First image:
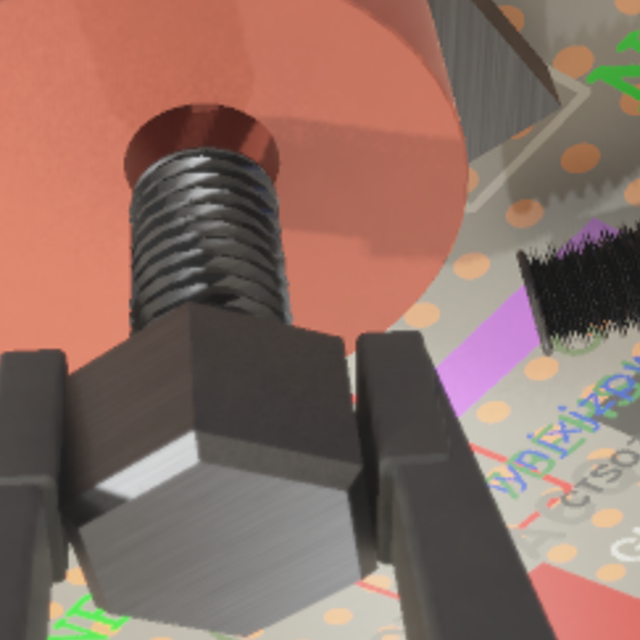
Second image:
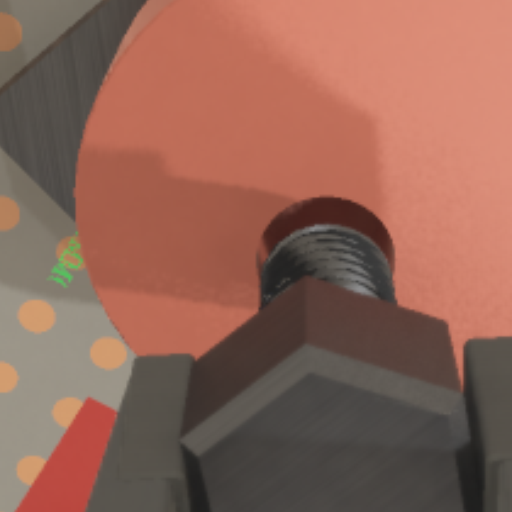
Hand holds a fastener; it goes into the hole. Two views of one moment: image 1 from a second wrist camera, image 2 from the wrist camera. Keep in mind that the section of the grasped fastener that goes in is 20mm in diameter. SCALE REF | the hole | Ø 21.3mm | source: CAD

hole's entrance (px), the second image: (325, 261)
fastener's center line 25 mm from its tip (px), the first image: (211, 336)
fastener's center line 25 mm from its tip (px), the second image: (330, 362)
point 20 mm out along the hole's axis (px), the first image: (207, 266)
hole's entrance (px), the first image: (202, 165)
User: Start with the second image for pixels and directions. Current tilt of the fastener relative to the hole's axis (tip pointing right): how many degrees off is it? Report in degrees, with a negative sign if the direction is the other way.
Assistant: 0
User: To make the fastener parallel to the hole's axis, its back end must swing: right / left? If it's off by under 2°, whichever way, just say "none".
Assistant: none
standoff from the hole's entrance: 7.3 mm
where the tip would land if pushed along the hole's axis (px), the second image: (325, 262)
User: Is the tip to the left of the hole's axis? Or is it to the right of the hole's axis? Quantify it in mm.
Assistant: 0.0 mm
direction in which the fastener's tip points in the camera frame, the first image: [-0.05, -0.65, 0.76]
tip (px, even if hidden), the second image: (327, 282)
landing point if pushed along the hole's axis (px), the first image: (201, 164)
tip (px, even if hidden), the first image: (203, 199)
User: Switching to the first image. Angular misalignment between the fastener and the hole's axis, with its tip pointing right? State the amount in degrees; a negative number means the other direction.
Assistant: 0
